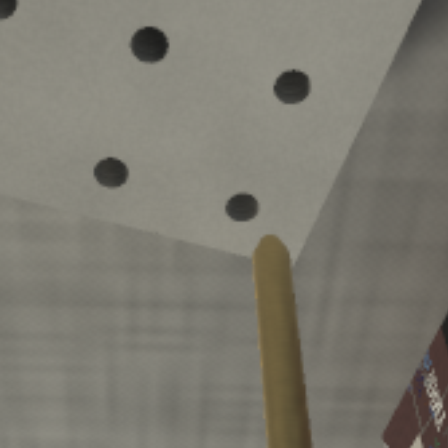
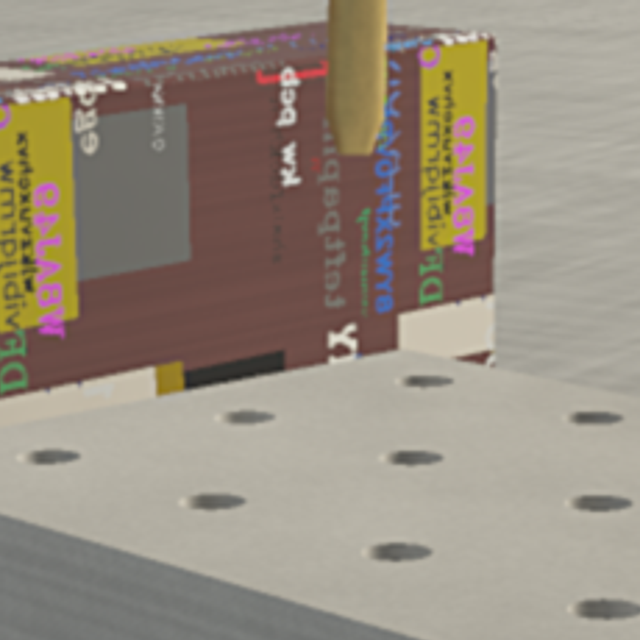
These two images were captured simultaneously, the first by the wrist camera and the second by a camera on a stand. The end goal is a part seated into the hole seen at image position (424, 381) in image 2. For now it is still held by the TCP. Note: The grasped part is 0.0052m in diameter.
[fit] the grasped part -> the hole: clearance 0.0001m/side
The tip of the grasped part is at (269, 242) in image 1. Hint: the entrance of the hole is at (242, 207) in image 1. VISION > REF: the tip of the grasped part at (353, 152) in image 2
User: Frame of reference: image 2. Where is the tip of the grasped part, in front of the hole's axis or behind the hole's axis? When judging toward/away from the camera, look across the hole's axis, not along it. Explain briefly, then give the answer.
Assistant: Image 2: tip at (353, 152), hole at (424, 381)
Image 1: tip at (269, 242), hole at (242, 207)
Let g be the gap along the axis, d the offset away from image 2's camera, and s the offset to the right in image 2
s ≈ -6.4 mm
In image 2 it looks 20.2 mm out along the axis: 0.98 g + 0.21 d = 20.2
In image 1 it looks 5.3 mm out along the axis: 0.55 g + 0.76 d + 0.33 s = 5.3
Solving: g = 21.9 mm, d = -6.1 mm
So: in front

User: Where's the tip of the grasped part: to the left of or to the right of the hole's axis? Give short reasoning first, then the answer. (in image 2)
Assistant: Tip at (353, 152), hole at (424, 381)
Gap along the axis ≈ 21.9 mm
Pushed straight in, it lands at (354, 395)
Its miss has a component of 69.2 px to the left
Scale that way ≈ 10.77 px/mm
Offset = 69.2 / 10.77 = 6.4 mm
So: left

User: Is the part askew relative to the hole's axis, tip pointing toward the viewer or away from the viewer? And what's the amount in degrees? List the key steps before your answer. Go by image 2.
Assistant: Tip at (353, 152)
10 mm back along its center line: (356, 37)
If it were straight, that would be at (353, 37)
The difference has a component of 0.5 px away from the viewer
At about 1.27 px/mm, that's 0.5 / 1.27 = 0.4 mm
Its rear end leans asin(0.4 / 10) = 2° that way, so its tip points toward the viewer
So: 2° toward
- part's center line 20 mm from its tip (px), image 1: (279, 339)
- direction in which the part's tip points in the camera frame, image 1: [0.00, -0.74, 0.67]
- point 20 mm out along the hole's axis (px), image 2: (425, 163)
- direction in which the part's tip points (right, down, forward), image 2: [-0.01, 0.94, 0.34]
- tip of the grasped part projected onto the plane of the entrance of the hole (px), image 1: (260, 161)
